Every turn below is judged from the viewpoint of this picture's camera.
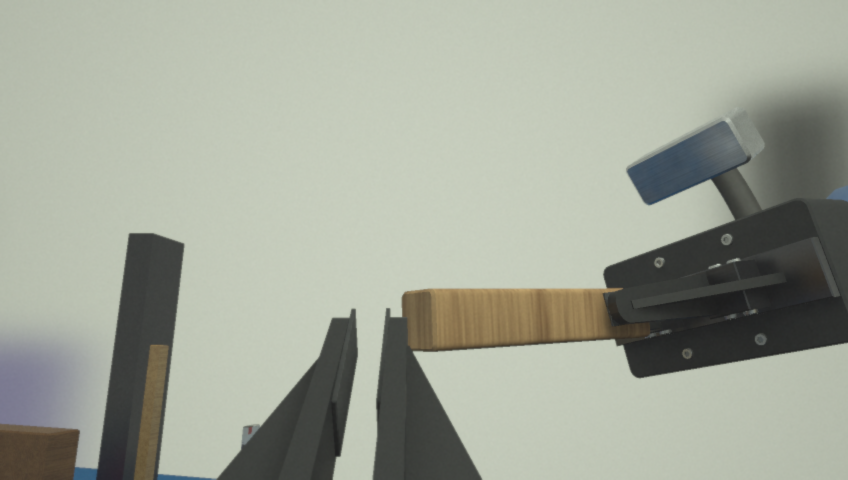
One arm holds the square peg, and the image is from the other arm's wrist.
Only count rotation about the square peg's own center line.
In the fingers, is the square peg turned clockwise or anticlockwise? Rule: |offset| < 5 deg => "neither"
clockwise
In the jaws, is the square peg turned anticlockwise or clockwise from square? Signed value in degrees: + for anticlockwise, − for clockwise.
-10.9
